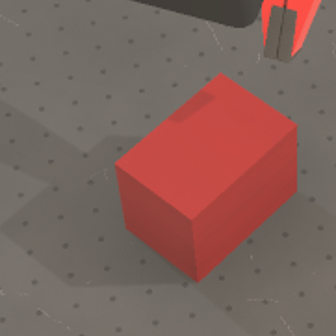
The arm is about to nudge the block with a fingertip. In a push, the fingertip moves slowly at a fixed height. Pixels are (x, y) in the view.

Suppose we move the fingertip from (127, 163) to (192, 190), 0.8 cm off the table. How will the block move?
It slides along with almost no turn.
